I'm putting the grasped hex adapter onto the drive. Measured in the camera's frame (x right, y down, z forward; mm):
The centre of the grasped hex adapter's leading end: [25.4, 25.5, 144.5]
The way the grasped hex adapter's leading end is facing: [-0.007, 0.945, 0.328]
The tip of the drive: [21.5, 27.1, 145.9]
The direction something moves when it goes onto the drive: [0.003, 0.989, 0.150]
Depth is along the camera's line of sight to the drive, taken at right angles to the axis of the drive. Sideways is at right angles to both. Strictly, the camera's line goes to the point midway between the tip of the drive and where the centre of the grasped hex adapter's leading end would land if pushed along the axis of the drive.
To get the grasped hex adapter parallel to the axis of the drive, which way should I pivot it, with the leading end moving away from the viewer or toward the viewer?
Toward
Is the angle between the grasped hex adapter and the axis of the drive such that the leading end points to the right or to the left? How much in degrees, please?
Left, 2°
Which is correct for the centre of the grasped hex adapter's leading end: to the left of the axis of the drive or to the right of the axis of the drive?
Right
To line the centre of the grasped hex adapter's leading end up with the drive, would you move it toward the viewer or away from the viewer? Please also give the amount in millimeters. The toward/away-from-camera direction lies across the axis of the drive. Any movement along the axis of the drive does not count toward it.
Away, 0.5 mm
